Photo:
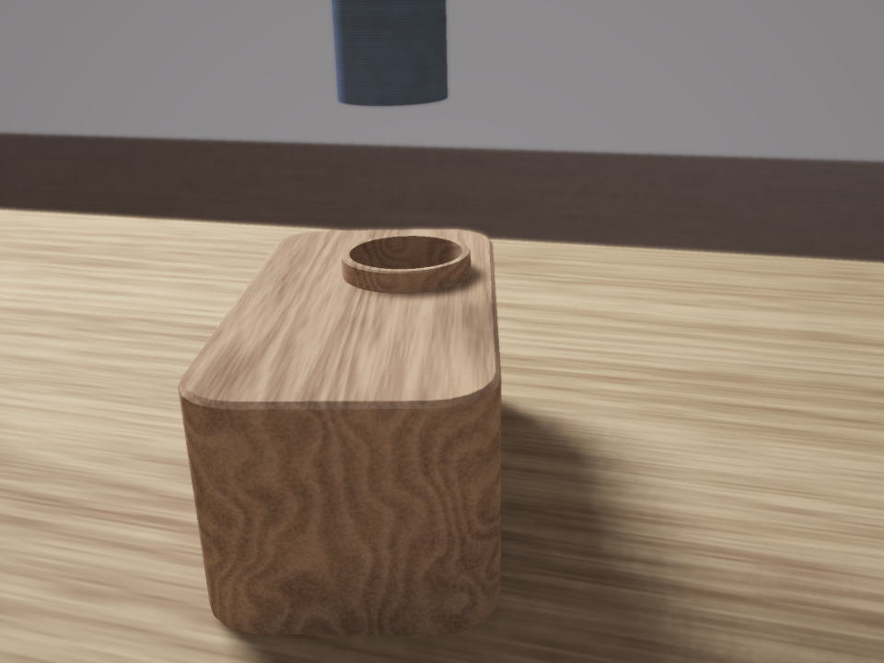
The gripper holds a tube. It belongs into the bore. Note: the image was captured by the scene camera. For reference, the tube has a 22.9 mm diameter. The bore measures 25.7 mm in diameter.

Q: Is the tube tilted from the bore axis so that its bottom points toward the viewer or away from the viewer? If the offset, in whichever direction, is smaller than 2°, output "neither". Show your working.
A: If it were straight, the tube would be seen about 83° from end-on
It's seen about 83° from end-on
Its back end leans 83 - 83 = 0°
Final answer: neither
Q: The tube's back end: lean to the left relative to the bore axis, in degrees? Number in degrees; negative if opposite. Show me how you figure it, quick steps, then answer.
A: Bottom at (392, 98)
10 mm back along its center line: (390, 48)
If it were straight, that would be at (390, 48)
The difference has a component of 0.0 px to the left
At about 4.91 px/mm, that's 0.0 / 4.91 = 0.0 mm
Its back end leans asin(0.0 / 10) = 0° that way
Final answer: 0
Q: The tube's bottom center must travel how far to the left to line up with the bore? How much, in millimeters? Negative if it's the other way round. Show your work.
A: Bottom at (392, 98), bore at (406, 251)
Gap along the axis ≈ 34.4 mm
Pushed straight in, it lands at (399, 256)
Its miss has a component of 6.8 px to the left
Scale that way ≈ 4.46 px/mm
Offset = 6.8 / 4.46 = 1.5 mm
Final answer: -1.5
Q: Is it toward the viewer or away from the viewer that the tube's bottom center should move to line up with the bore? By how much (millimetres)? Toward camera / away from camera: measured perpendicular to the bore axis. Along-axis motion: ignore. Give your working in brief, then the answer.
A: Bottom at (392, 98), bore at (406, 251)
Gap along the axis ≈ 34.4 mm
Pushed straight in, it lands at (399, 256)
Its miss has a component of 4.6 px toward the viewer
Scale that way ≈ 1.31 px/mm
Offset = 4.6 / 1.31 = 3.5 mm
Final answer: away, 3.5 mm
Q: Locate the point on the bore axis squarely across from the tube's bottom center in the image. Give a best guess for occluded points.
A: (400, 95)
